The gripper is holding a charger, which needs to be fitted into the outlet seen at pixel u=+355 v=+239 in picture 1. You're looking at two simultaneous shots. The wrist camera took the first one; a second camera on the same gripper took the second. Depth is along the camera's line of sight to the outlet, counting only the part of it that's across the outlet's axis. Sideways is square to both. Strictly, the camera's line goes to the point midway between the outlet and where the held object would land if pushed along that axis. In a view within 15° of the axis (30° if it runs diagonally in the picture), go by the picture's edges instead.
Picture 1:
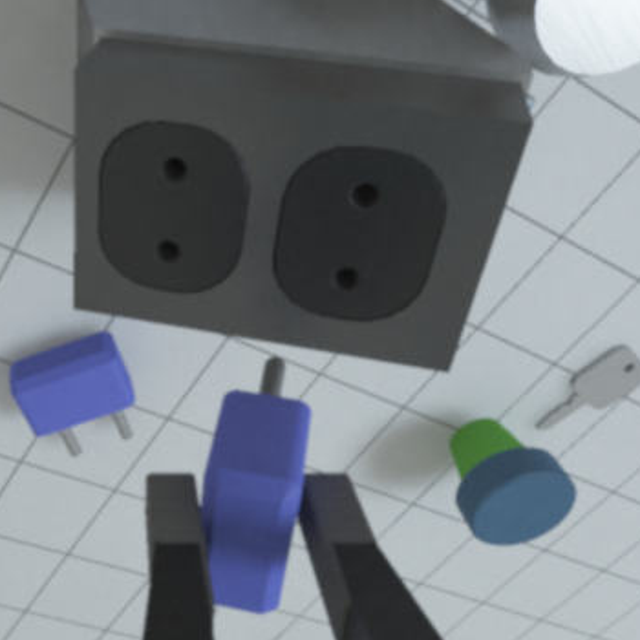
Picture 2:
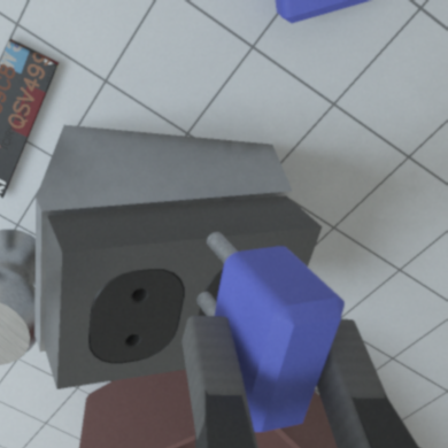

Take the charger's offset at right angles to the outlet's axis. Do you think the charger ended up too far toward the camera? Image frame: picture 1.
No

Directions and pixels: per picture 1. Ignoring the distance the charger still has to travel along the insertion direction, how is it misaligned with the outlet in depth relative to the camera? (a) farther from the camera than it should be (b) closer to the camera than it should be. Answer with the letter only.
a

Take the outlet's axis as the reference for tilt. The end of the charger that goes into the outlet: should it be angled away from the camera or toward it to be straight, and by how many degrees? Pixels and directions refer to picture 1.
Away from the camera, 2°

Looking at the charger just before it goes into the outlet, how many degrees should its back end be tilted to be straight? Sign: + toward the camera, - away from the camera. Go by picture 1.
+2°

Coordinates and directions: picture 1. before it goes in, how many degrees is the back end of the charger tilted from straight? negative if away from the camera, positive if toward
-2°

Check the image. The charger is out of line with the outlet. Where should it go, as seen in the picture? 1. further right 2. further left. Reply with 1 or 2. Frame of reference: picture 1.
1

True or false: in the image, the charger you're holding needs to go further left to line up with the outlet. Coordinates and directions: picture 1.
False
